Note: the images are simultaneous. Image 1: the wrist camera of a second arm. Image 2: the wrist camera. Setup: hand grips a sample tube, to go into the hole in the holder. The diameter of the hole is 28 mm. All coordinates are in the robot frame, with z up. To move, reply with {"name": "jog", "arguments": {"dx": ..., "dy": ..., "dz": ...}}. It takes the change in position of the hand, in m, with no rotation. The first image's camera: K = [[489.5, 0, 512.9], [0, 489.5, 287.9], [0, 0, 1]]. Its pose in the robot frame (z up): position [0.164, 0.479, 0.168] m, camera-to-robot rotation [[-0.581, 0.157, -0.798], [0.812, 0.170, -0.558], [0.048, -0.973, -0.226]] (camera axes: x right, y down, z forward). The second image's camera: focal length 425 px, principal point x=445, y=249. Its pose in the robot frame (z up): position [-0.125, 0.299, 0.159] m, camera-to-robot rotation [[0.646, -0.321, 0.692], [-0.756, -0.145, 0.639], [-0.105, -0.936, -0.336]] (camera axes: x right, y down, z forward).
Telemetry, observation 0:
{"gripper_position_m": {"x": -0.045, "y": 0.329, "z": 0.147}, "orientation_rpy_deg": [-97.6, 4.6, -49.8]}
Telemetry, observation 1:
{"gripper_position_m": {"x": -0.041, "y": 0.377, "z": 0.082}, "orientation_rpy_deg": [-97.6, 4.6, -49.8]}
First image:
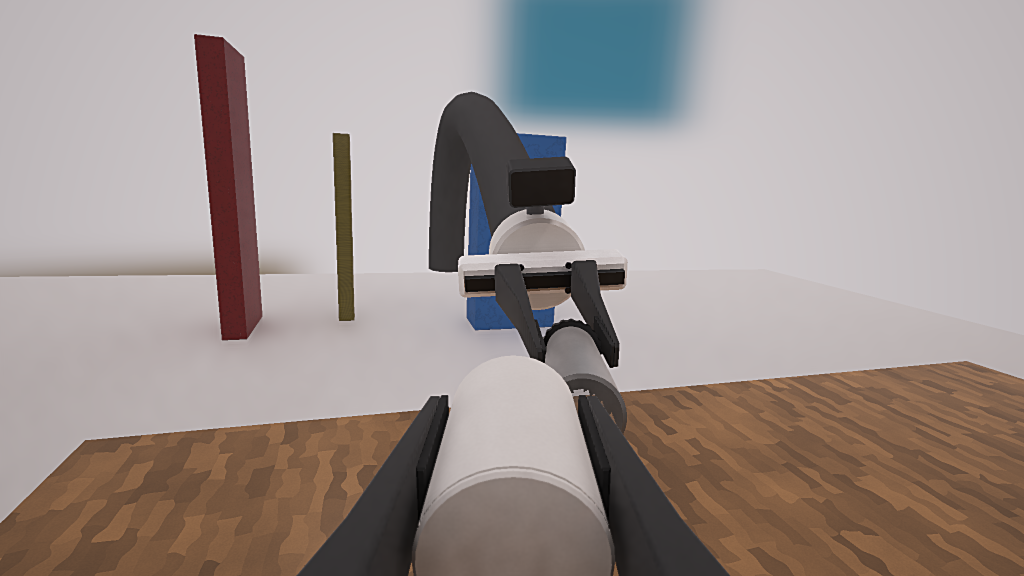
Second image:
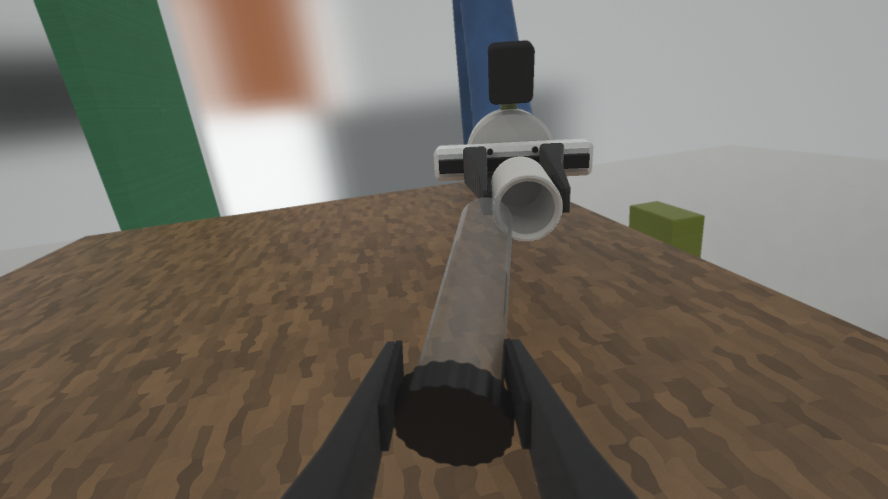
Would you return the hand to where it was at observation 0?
{"name": "jog", "arguments": {"dx": -0.004, "dy": -0.048, "dz": 0.065}}
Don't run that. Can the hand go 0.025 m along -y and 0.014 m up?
{"name": "jog", "arguments": {"dx": 0.000, "dy": -0.025, "dz": 0.014}}
